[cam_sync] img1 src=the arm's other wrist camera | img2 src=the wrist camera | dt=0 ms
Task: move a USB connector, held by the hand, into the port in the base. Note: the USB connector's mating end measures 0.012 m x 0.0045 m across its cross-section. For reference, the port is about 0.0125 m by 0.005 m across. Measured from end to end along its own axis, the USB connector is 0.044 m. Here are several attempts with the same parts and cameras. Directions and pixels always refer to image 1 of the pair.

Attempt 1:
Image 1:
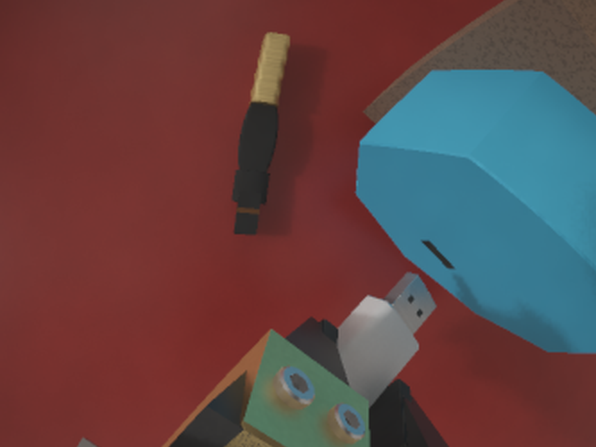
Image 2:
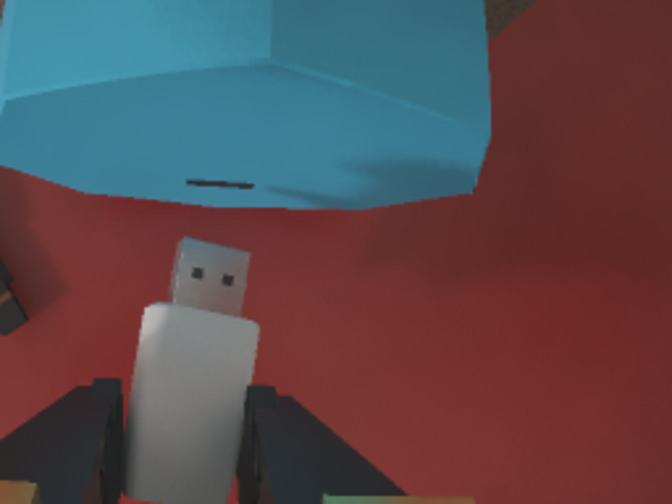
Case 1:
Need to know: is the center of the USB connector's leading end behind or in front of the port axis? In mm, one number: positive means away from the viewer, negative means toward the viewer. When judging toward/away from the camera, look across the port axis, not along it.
-6.8
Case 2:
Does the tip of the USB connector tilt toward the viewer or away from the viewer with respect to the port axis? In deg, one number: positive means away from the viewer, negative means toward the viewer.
+10
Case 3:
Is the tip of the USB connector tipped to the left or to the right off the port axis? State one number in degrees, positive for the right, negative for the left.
+3
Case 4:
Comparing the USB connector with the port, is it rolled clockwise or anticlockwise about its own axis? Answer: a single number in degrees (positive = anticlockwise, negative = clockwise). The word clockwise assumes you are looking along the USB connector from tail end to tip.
-15
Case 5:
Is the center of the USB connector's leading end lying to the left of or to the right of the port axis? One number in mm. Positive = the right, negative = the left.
+2.4
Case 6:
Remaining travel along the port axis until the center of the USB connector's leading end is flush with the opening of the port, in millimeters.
12.7 mm

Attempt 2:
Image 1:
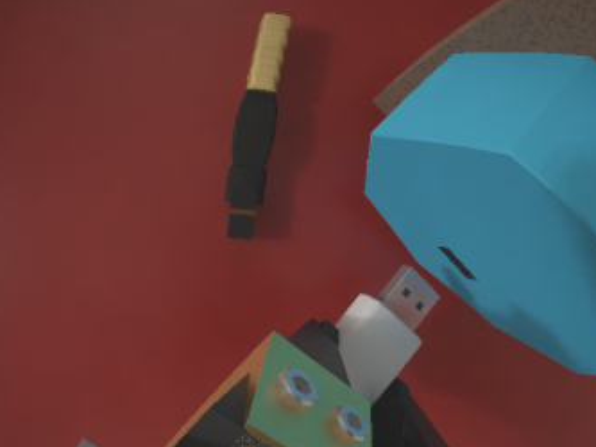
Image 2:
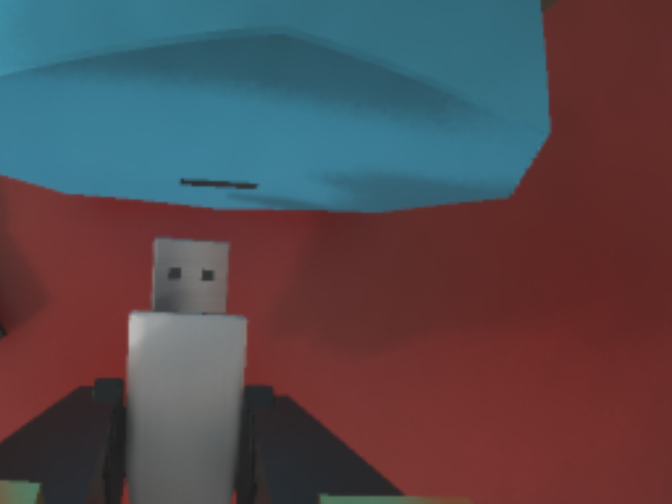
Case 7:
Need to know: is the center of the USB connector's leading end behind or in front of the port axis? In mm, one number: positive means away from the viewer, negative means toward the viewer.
+0.5
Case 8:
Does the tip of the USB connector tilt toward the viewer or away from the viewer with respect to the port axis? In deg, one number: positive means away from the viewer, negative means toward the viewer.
0
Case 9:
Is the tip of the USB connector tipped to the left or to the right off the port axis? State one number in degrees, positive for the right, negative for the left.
0
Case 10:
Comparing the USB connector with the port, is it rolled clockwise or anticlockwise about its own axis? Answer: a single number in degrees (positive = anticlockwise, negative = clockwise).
-6
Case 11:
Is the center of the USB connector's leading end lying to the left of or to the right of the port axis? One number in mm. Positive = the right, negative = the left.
-4.5
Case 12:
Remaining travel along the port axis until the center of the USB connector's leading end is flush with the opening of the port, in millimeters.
9.2 mm
